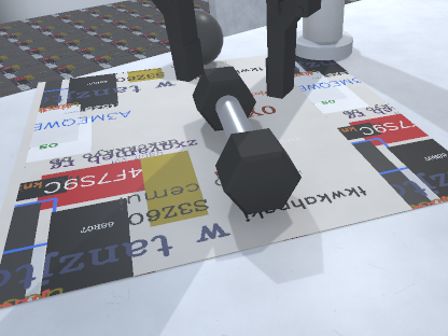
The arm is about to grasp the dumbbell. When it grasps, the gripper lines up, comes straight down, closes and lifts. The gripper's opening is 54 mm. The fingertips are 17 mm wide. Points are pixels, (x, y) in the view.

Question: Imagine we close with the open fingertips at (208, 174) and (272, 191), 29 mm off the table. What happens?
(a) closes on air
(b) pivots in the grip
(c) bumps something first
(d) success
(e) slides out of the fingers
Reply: e
